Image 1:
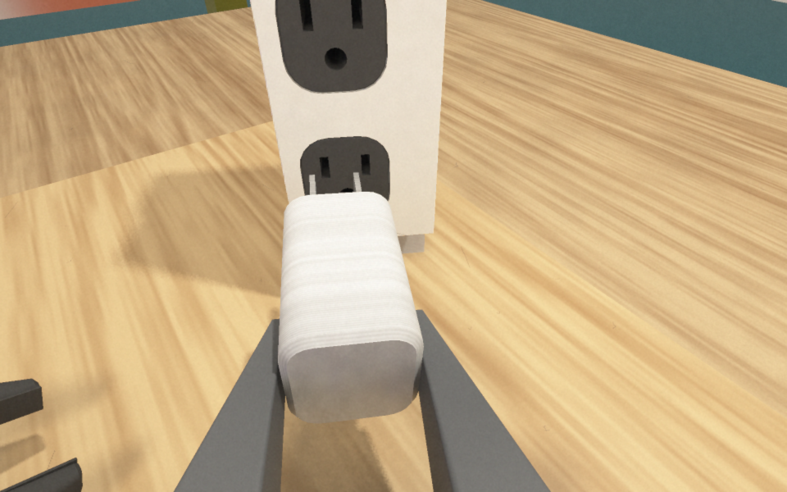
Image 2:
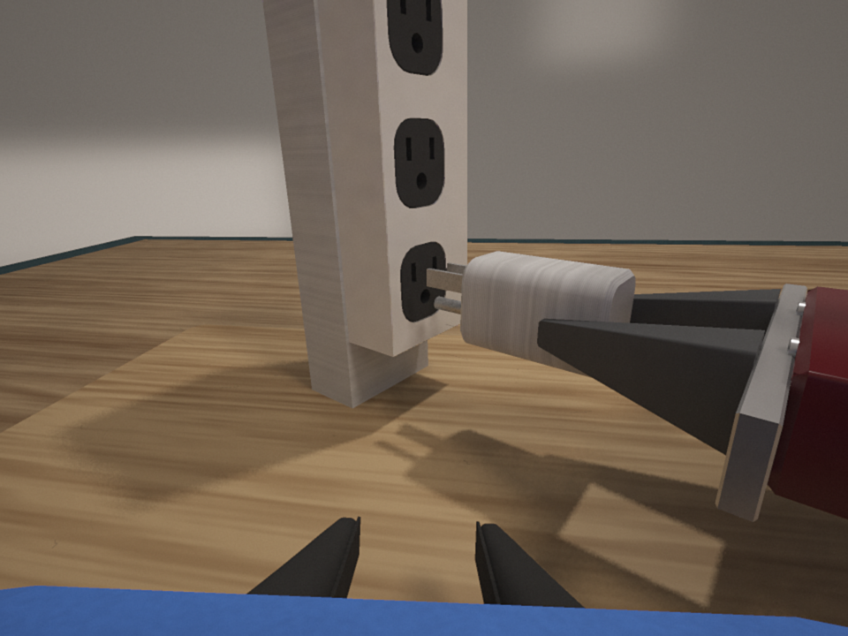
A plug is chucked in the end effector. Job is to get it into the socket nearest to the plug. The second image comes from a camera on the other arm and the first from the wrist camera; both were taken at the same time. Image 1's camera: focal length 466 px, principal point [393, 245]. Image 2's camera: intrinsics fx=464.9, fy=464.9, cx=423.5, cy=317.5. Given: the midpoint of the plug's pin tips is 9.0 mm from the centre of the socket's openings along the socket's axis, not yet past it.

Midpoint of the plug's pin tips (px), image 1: [335, 196]
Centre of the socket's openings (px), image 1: [346, 180]
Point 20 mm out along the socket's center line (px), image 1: [349, 217]
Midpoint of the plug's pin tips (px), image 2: [437, 287]
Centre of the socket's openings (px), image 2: [424, 282]
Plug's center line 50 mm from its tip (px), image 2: [567, 314]
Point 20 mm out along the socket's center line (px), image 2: [467, 290]
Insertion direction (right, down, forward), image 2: [-0.77, -0.20, 0.61]
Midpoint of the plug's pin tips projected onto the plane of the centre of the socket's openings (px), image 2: [418, 283]
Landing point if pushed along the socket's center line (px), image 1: [335, 180]
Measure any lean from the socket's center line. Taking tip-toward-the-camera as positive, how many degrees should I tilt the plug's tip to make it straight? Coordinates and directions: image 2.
-2.4 degrees
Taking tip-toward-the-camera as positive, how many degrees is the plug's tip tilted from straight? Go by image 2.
2.4 degrees
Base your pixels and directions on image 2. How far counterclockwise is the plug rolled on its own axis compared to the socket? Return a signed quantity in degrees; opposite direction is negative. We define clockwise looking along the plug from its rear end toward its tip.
-2.3
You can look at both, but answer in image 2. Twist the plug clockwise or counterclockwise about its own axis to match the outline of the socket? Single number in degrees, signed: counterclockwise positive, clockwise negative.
2.3
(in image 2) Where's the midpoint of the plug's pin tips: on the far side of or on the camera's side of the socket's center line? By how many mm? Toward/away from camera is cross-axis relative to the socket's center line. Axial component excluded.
Camera's side, 3.6 mm
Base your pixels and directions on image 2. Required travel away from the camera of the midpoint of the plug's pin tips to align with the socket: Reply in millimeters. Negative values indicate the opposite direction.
3.6
